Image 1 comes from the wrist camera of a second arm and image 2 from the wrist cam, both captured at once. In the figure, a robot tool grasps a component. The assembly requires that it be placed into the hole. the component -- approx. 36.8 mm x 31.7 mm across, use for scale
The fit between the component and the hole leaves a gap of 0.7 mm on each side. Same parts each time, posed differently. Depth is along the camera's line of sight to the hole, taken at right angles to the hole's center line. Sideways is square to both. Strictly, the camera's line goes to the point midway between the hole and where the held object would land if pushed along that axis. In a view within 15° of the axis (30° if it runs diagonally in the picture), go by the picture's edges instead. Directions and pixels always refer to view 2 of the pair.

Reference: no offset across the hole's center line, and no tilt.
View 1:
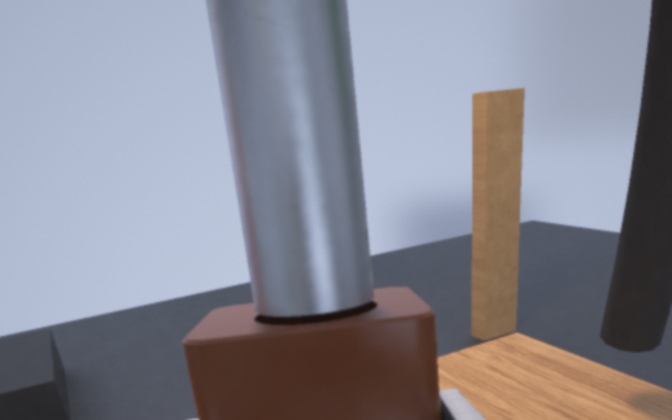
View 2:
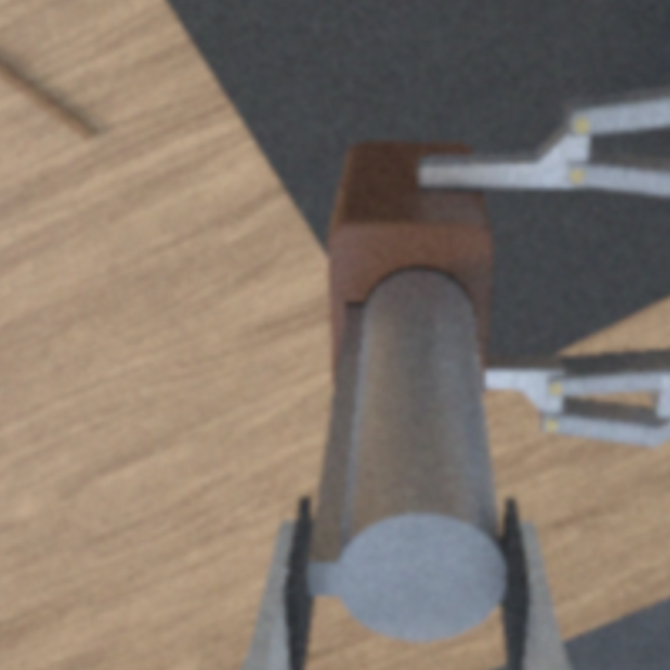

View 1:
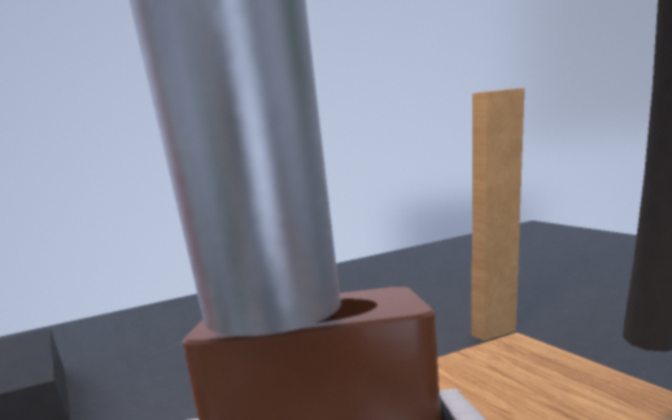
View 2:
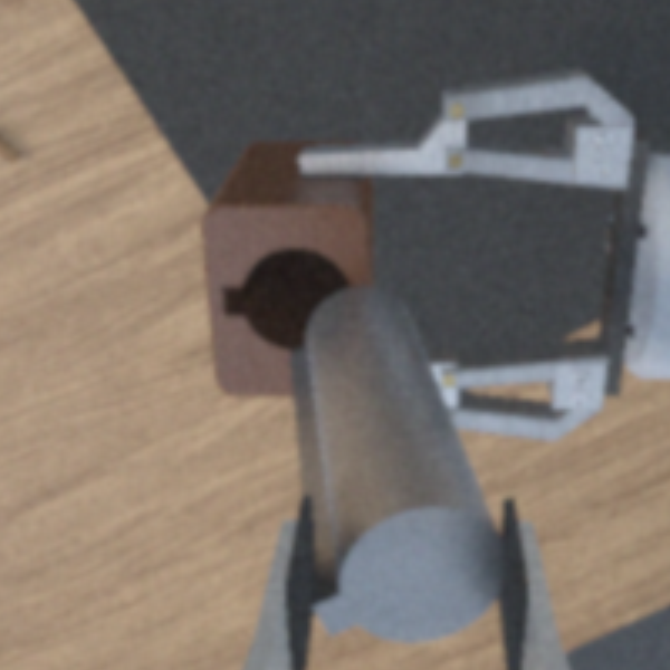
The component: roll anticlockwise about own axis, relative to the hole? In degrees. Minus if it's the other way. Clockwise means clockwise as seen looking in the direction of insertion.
+22
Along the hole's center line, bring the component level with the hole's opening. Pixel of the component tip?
(361,329)
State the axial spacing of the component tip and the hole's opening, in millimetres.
4.7

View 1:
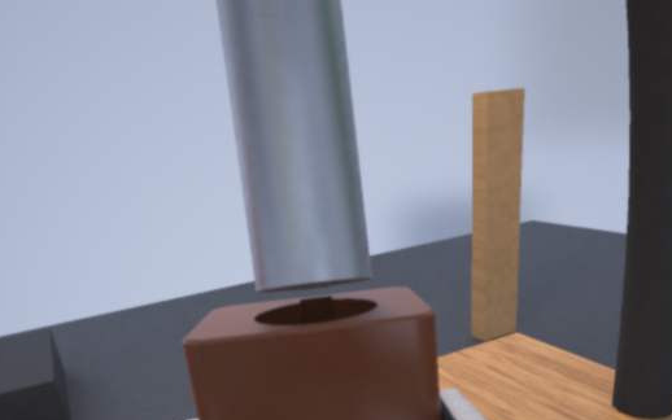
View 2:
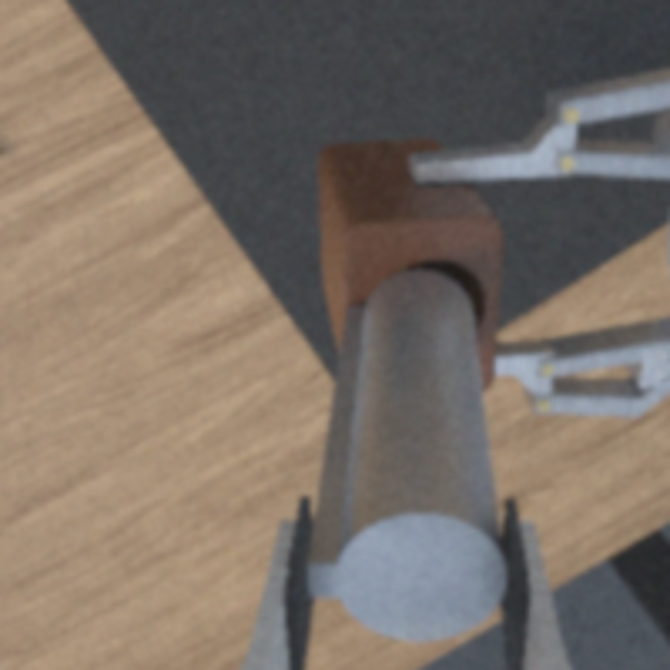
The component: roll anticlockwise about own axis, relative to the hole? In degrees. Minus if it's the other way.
+1
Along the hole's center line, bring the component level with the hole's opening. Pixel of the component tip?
(414,310)
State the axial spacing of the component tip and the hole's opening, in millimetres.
6.0

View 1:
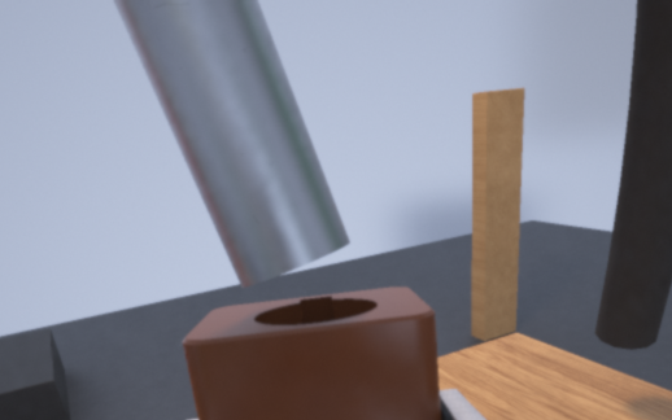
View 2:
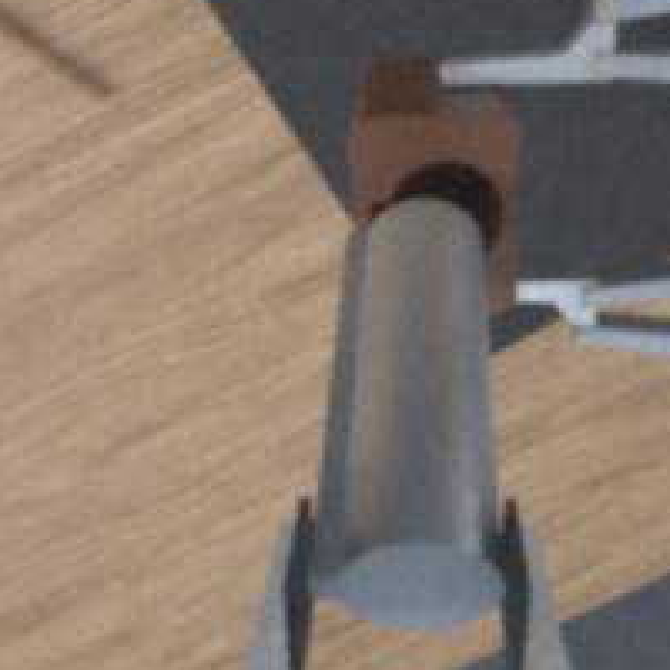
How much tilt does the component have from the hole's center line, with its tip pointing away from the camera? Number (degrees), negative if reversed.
-15
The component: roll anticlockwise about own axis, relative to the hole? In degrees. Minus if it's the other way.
-3
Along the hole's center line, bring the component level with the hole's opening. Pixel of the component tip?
(423,230)
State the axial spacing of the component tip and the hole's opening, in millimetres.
11.9

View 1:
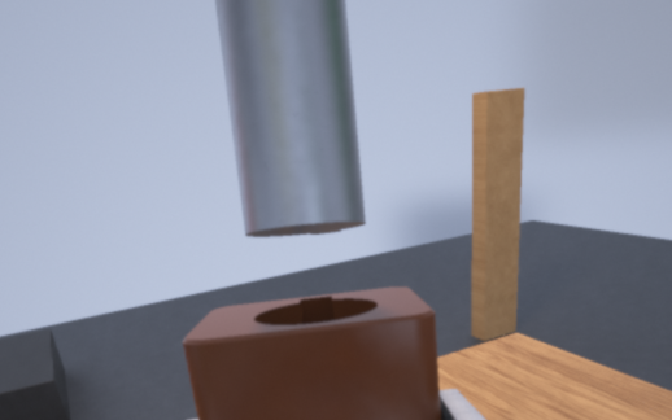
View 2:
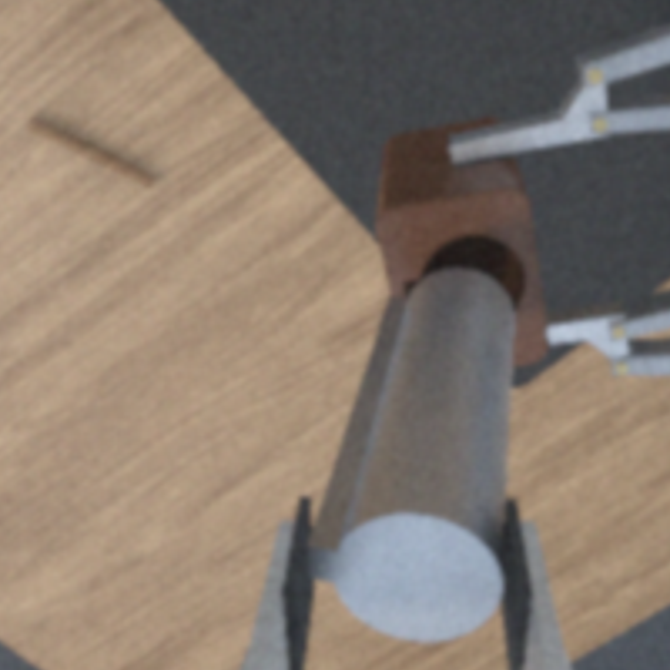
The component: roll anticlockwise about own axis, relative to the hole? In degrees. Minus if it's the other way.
-16
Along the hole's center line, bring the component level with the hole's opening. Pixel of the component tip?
(456,287)
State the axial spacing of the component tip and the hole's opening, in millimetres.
20.7

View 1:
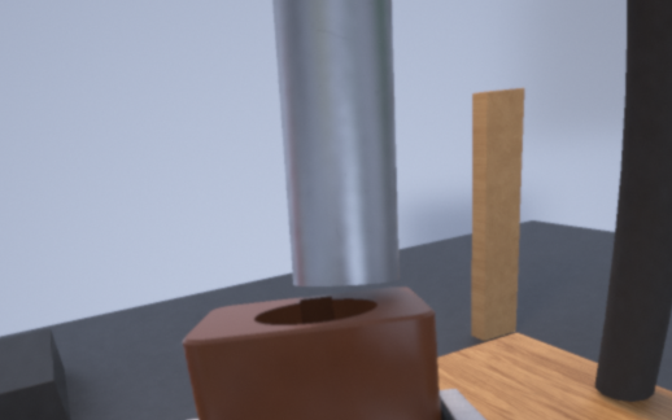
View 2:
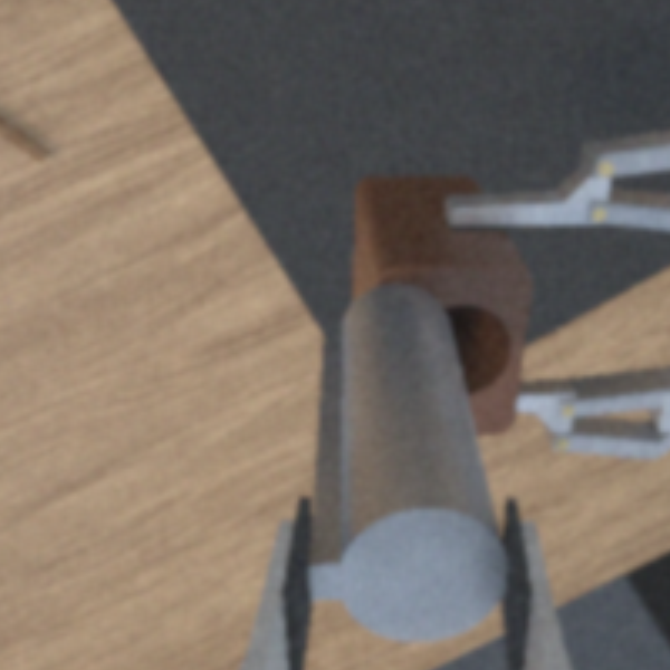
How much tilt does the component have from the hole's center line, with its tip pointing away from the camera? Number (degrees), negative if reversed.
+4
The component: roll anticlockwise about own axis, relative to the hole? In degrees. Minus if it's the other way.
+2
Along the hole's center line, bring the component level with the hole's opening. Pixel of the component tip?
(394,326)
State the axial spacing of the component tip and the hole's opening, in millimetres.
4.0
